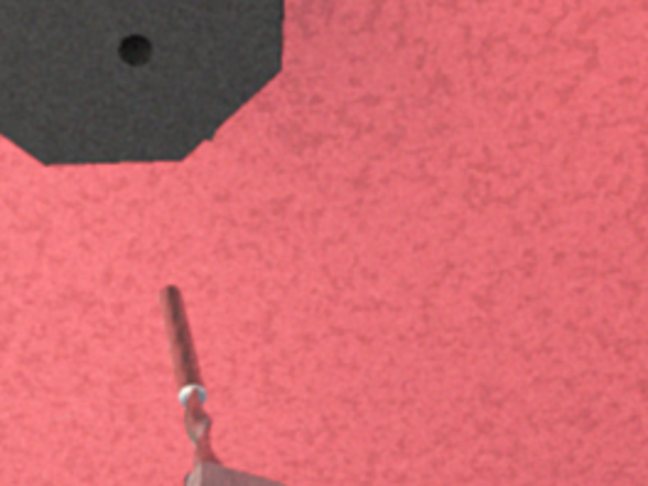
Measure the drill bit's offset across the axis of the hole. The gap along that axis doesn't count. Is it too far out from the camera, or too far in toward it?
Too far out from the camera, 35.0 mm.
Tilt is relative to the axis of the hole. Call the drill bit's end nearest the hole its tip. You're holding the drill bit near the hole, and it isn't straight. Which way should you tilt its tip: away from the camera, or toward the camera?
toward
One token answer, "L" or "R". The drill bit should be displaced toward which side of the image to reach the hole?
L
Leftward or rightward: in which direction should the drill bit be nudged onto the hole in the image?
Leftward
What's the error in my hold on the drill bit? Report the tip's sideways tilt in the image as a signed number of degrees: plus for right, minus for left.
-5°
